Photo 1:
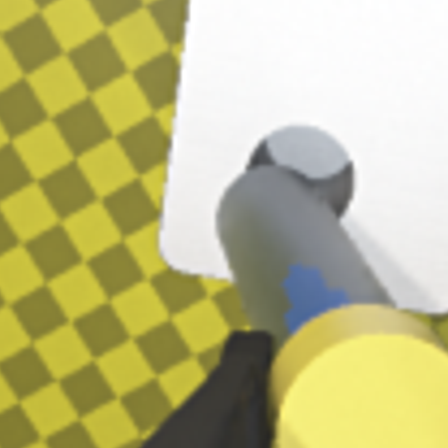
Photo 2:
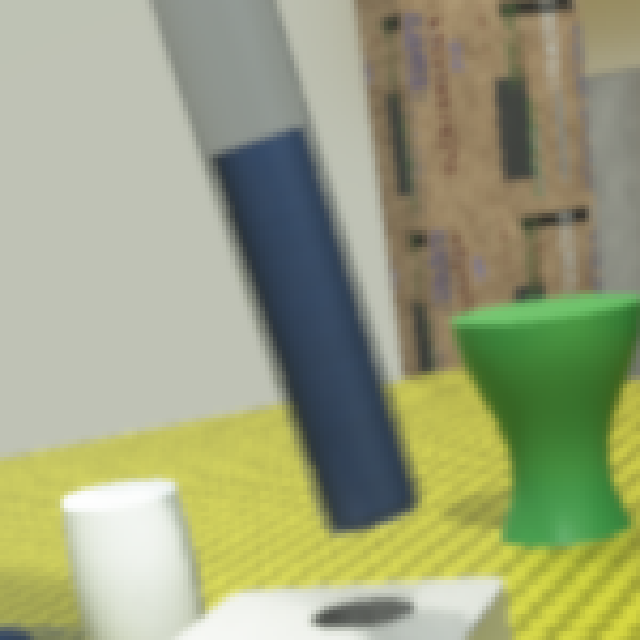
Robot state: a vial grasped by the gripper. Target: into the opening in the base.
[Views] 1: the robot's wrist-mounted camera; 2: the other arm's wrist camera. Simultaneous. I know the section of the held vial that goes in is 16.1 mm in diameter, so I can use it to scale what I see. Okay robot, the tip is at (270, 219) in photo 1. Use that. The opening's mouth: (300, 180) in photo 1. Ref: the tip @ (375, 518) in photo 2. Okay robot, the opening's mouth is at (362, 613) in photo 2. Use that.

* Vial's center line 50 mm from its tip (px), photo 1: (314, 304)
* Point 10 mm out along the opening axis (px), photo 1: (297, 193)
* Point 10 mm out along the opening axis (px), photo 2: (352, 550)
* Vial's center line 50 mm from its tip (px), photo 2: (268, 177)
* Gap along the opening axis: 13.9 mm
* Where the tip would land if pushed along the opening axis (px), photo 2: (387, 605)
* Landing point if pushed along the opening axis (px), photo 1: (276, 199)
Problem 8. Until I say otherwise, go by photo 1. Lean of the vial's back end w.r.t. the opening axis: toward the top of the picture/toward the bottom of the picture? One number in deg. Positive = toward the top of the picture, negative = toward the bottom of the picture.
0
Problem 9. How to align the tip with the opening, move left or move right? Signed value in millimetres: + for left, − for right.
-3.6
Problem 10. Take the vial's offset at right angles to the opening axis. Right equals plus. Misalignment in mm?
-3.6 mm
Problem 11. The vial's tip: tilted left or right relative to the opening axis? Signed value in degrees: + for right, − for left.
-9
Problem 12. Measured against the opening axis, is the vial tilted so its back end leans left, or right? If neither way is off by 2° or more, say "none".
Right
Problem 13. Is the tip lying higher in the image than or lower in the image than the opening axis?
Lower
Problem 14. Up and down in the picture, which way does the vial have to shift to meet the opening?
Up
